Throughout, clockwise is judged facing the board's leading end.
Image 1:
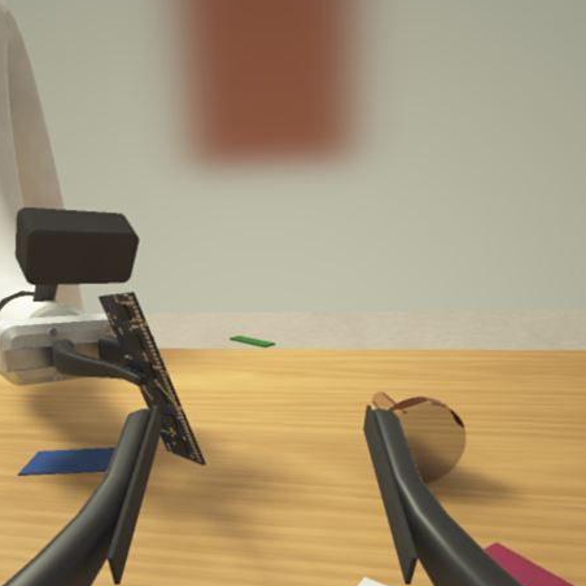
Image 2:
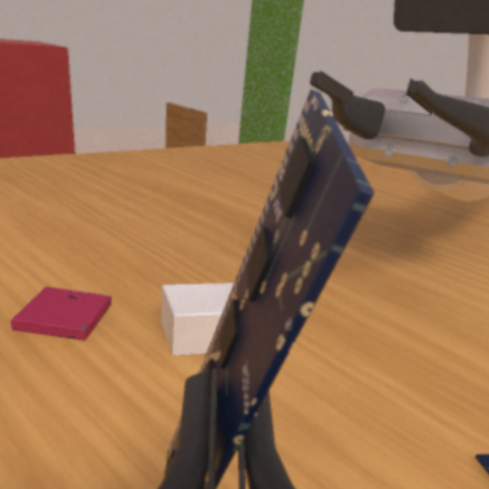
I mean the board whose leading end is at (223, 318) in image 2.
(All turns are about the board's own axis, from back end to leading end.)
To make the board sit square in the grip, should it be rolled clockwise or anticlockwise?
Clockwise
